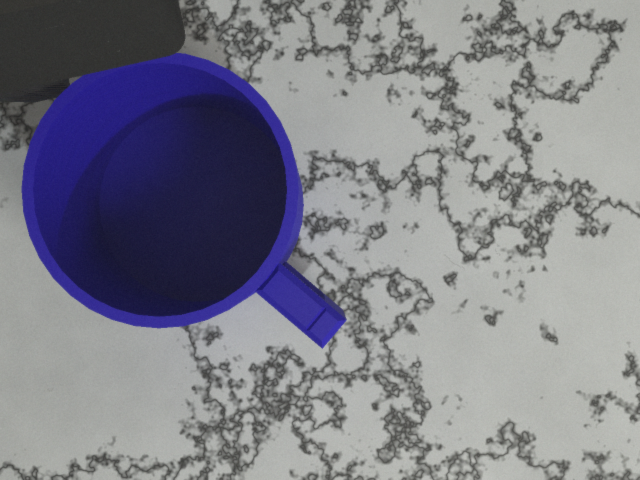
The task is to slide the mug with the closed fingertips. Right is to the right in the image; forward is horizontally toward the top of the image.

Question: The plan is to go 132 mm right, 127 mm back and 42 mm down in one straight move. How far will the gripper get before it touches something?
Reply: About 3 mm
